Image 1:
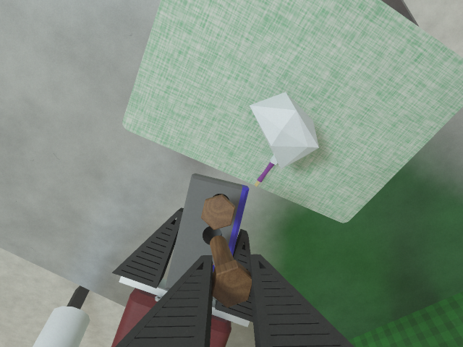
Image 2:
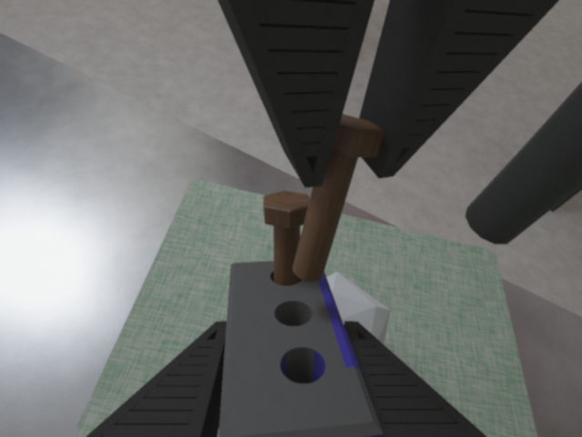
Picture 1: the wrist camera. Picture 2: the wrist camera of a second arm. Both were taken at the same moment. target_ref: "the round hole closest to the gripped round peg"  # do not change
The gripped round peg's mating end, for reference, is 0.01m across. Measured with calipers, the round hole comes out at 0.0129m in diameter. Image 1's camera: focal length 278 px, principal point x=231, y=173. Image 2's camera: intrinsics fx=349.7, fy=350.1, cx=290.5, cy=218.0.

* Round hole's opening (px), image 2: x=293, y=313
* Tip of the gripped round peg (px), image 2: x=306, y=274
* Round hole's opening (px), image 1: x=212, y=235
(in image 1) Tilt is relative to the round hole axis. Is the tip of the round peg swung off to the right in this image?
No.
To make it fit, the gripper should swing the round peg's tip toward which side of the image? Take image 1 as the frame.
Right
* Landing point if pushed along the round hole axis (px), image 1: x=218, y=235
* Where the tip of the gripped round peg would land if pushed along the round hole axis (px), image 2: x=305, y=310
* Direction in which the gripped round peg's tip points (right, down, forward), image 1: [-0.17, -0.14, 0.97]
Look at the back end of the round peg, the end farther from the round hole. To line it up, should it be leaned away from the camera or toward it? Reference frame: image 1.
Toward it
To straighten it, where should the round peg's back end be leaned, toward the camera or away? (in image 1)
It should be leaned toward the camera.
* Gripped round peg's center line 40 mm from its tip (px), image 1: x=229, y=276
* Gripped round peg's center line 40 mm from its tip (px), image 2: x=339, y=156
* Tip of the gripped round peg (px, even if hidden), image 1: x=218, y=242
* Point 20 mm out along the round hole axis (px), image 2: x=294, y=262
